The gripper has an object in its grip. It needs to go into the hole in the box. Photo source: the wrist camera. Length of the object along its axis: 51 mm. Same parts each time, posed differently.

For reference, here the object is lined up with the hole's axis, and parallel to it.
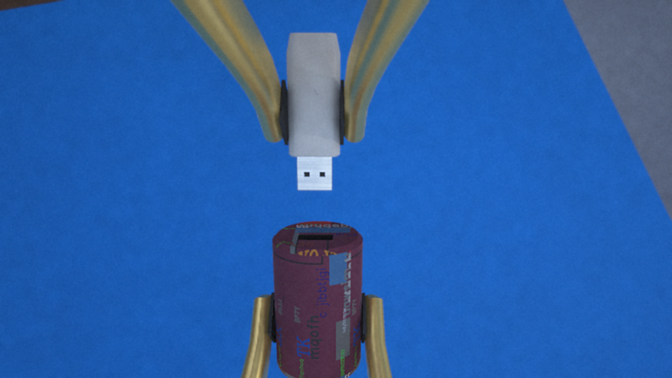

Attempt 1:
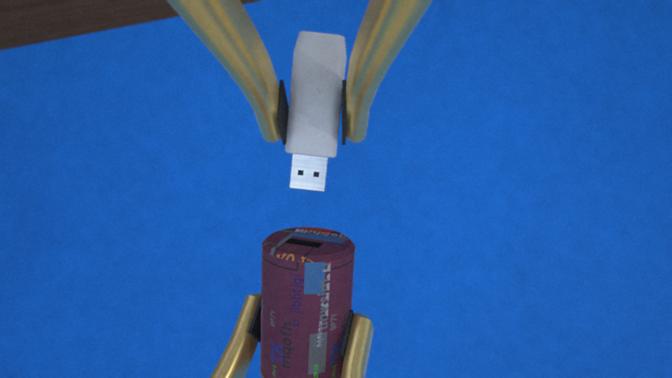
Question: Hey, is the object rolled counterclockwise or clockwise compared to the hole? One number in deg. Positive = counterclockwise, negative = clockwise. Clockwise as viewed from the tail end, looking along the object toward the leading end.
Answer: +16

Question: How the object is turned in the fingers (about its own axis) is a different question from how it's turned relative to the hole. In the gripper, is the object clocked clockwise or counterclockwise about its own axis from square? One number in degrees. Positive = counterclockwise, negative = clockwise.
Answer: 0

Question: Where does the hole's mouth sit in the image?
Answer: (303, 243)

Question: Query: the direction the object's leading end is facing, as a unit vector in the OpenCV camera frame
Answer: [-0.11, 0.98, 0.14]

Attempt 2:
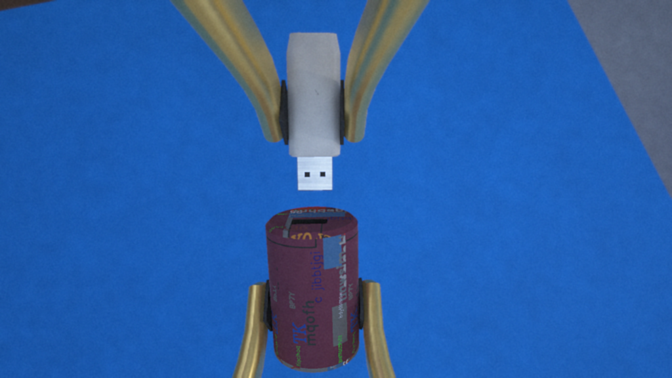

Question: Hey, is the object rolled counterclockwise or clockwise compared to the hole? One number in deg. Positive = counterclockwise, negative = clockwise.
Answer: +4

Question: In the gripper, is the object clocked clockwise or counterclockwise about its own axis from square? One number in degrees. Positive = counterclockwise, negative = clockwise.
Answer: +4

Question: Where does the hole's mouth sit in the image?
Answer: (309, 221)

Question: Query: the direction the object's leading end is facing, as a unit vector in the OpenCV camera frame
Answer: [0.00, 0.97, 0.24]

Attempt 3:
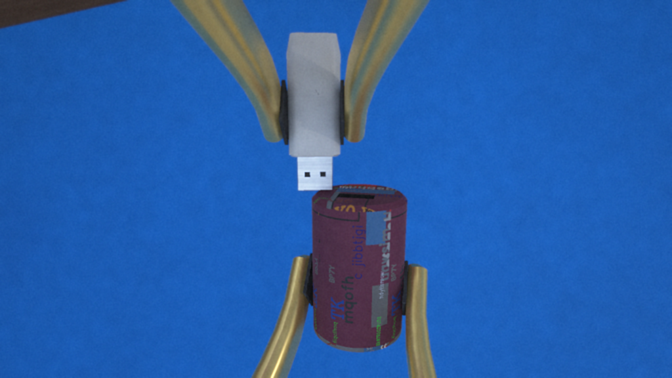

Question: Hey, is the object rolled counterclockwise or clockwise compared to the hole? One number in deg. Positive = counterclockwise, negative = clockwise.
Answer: +16

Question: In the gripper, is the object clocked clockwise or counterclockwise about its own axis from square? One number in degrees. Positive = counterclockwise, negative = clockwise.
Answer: +5

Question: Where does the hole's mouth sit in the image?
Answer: (356, 196)

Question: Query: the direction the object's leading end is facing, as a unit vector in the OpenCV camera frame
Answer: [0.00, 0.97, 0.24]

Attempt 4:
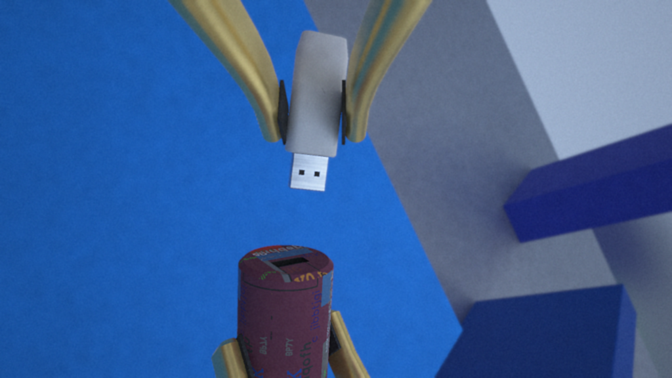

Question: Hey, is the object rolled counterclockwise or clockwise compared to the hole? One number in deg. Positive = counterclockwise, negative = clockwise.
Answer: -20

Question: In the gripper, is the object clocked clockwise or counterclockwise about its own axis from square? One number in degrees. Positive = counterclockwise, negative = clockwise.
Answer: +16

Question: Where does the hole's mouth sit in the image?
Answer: (290, 262)

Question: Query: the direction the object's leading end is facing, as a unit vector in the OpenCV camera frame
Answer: [-0.13, 0.99, 0.10]

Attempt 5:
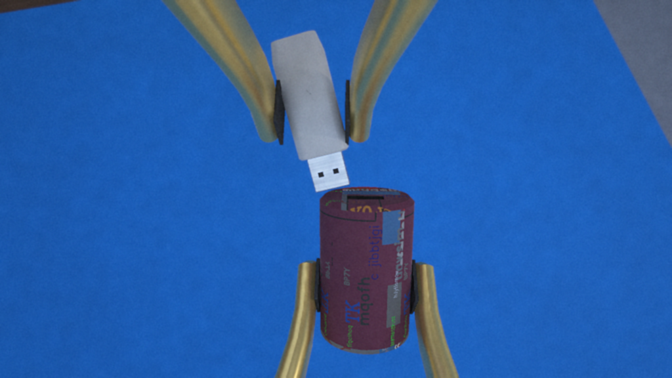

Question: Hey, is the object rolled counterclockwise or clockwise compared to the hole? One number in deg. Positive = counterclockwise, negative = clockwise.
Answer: -3

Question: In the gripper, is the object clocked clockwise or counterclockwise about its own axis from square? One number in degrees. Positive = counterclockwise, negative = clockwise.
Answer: -5

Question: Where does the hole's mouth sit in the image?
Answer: (365, 197)

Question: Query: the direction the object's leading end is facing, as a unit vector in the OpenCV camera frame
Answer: [0.25, 0.95, 0.19]

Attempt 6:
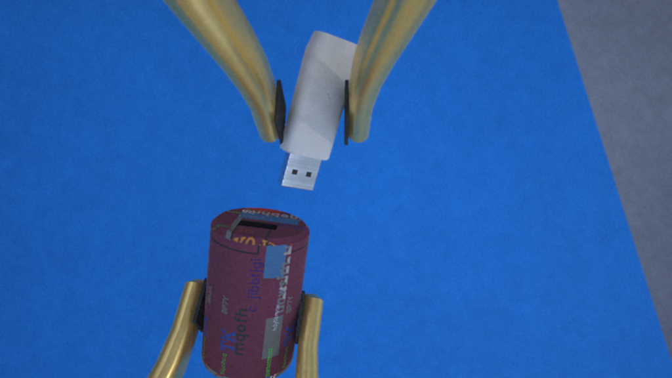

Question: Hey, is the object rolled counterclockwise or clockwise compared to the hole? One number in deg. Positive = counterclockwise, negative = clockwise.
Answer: +27

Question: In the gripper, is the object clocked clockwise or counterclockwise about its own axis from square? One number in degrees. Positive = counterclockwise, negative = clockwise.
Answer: +26

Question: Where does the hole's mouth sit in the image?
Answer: (258, 225)

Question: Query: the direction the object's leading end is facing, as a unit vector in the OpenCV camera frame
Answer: [-0.28, 0.93, 0.24]

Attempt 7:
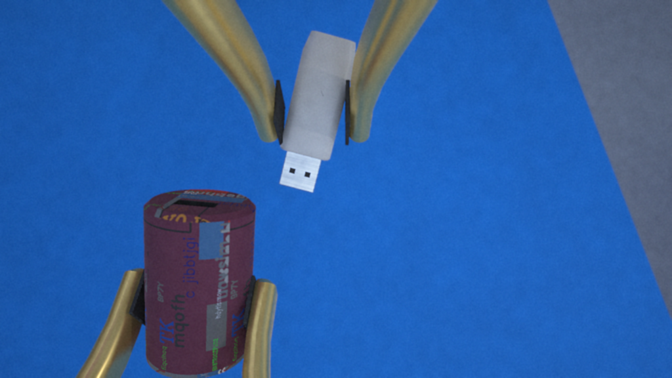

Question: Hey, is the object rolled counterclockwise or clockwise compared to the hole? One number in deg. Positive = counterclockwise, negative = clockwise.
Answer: 0

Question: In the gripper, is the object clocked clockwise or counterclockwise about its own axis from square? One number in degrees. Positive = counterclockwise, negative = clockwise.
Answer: 0

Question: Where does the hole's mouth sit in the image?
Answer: (196, 203)

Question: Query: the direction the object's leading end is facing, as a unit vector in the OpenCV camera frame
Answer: [-0.25, 0.95, 0.19]
